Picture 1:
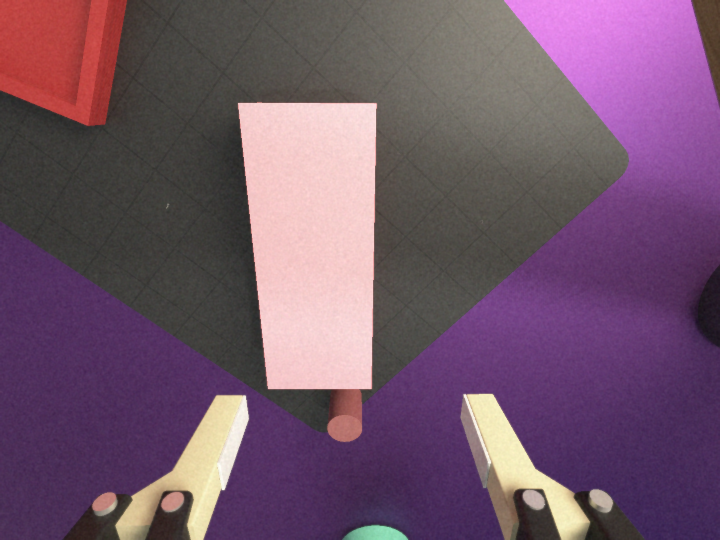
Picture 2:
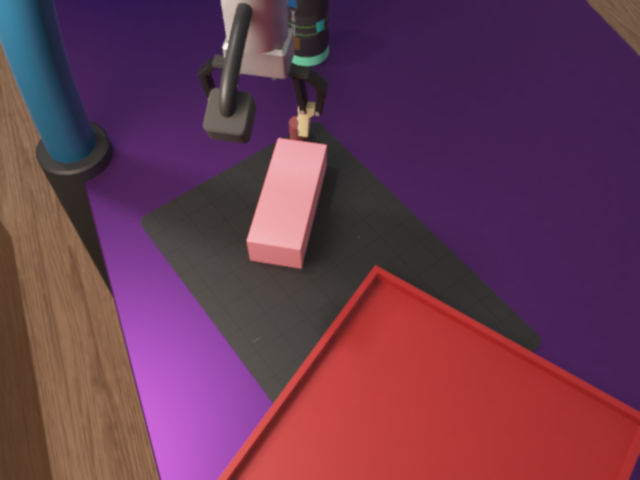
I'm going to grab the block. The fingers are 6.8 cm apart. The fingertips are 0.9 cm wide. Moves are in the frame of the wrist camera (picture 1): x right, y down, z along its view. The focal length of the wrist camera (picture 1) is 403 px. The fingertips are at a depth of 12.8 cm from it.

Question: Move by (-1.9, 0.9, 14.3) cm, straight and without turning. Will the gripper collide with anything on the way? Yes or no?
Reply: Yes

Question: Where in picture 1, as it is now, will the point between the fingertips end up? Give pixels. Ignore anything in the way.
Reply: (328, 348)

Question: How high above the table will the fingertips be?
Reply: -0.3 cm
